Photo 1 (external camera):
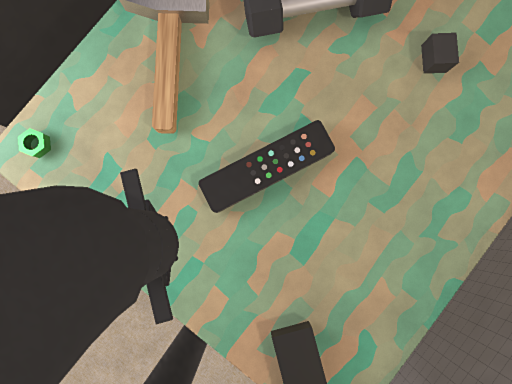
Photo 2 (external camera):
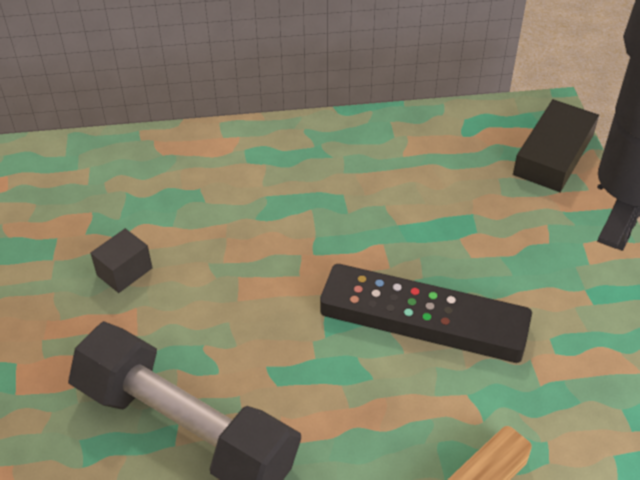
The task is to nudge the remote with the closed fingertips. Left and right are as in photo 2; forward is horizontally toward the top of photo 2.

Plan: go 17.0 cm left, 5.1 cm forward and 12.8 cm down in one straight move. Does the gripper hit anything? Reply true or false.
true
